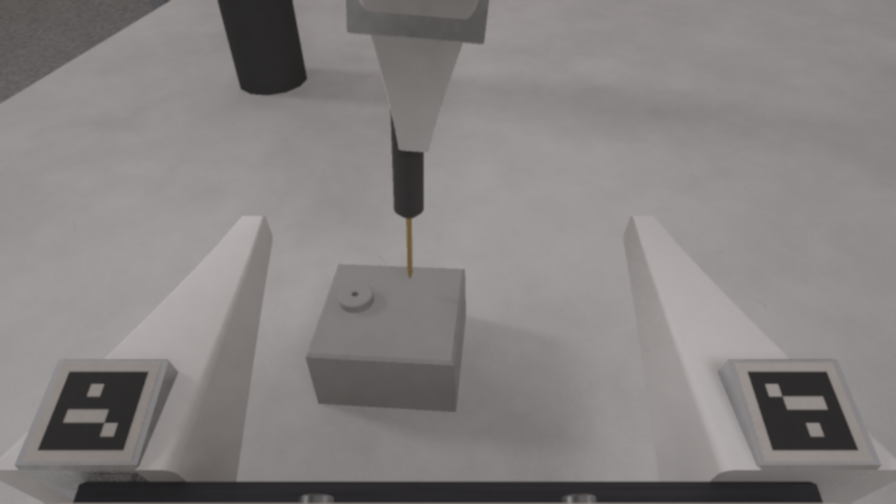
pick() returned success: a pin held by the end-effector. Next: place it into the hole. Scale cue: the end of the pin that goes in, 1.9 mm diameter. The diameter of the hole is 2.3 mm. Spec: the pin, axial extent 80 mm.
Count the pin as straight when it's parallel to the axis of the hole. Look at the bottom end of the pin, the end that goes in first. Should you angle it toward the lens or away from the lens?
away

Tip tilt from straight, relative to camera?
2° toward the camera.

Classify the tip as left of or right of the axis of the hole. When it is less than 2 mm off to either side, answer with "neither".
Right

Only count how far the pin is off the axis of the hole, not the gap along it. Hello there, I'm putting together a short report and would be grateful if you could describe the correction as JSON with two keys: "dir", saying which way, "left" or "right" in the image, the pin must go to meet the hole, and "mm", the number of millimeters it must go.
{"dir": "left", "mm": 20}

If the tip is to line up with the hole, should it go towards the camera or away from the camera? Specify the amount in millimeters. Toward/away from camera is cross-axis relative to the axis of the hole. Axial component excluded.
Towards, 1 mm

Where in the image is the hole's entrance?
(355, 293)

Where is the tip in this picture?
(410, 278)

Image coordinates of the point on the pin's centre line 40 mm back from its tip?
(408, 180)

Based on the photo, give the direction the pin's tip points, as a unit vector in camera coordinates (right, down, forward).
[-0.02, 0.80, 0.60]

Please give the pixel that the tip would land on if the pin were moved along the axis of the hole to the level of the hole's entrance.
(410, 284)

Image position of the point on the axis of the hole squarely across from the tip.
(354, 288)

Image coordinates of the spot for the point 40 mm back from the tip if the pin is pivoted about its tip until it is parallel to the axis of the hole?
(400, 184)

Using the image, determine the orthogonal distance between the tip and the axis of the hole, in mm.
20 mm
